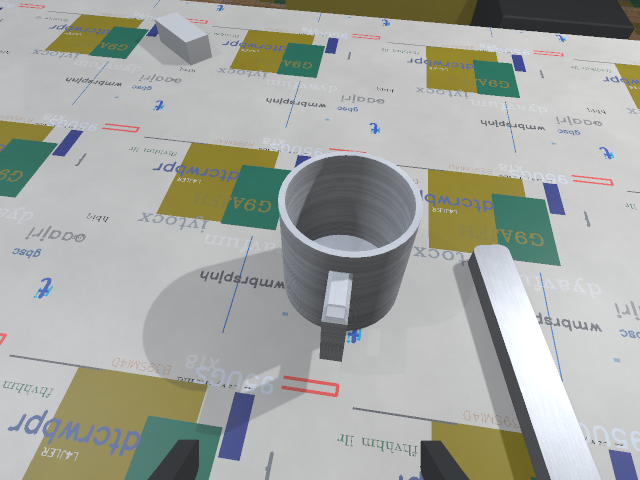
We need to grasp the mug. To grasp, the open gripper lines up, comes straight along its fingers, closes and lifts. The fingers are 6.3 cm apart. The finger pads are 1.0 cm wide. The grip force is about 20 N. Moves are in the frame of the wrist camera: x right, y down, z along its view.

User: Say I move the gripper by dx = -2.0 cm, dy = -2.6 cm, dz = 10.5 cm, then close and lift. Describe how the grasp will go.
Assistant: A finger hits the mug on the way in.

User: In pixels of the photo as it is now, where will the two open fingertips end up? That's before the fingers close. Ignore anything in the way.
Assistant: (216, 306) and (335, 307)

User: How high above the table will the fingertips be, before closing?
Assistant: 4.0 cm

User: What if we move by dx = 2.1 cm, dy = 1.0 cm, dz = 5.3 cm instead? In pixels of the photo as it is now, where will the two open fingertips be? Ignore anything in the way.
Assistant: (286, 412) and (441, 413)

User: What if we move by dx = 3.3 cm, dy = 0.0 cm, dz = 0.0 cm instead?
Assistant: (316, 453) and (537, 454)
